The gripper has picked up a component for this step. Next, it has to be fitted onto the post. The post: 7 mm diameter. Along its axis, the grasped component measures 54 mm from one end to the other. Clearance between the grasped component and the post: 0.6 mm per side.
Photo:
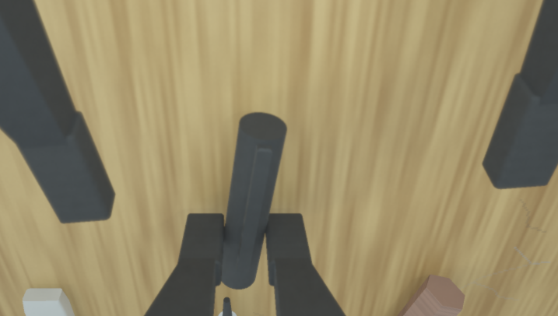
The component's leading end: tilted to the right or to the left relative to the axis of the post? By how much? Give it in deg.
left, 7°
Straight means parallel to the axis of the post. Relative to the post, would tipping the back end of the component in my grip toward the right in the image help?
No
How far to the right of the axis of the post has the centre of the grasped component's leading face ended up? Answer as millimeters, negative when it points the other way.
3.3
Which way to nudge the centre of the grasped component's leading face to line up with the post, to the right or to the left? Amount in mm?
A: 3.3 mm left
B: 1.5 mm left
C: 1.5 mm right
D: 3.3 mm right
A
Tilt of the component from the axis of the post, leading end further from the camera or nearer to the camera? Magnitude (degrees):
further, 1°
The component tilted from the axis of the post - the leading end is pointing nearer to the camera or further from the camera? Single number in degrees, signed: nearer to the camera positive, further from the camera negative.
-1
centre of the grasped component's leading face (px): (237, 274)
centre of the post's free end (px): (226, 299)
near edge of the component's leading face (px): (237, 290)
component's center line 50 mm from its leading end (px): (260, 140)
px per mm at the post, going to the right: 3.2
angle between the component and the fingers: 76°
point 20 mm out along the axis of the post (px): (225, 256)
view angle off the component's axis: 38°
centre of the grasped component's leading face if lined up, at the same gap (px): (225, 274)
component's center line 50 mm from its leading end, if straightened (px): (235, 137)
